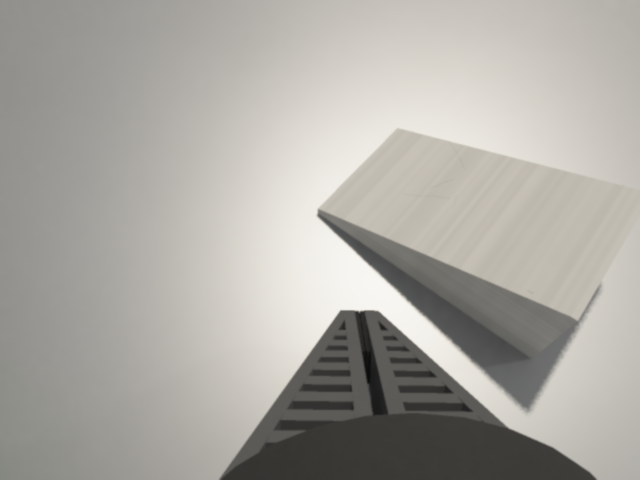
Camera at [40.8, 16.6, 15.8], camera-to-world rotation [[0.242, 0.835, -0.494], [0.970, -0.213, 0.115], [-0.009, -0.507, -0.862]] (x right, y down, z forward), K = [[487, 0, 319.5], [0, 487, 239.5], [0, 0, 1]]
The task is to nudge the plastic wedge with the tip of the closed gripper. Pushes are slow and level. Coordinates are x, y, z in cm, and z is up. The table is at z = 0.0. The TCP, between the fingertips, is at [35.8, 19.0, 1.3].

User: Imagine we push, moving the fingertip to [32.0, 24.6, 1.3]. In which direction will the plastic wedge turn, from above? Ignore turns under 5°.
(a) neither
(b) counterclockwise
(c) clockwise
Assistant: c

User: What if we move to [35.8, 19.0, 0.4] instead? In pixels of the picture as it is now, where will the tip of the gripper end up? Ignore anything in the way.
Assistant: [357, 335]
